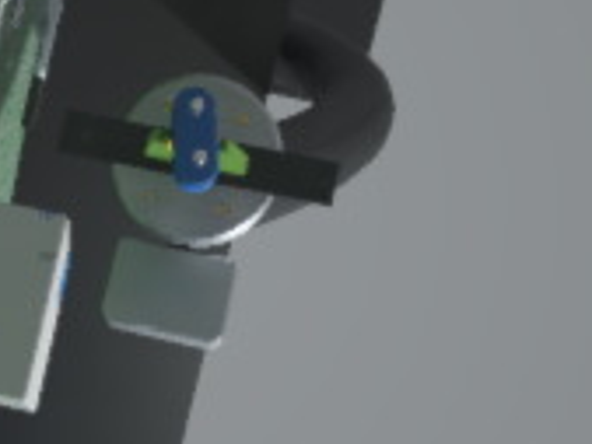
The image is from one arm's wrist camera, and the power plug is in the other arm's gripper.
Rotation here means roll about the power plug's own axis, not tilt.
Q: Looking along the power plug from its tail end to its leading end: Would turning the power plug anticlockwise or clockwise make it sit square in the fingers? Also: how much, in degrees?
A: 15° anticlockwise
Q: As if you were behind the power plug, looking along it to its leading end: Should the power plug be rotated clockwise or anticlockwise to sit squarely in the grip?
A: anticlockwise
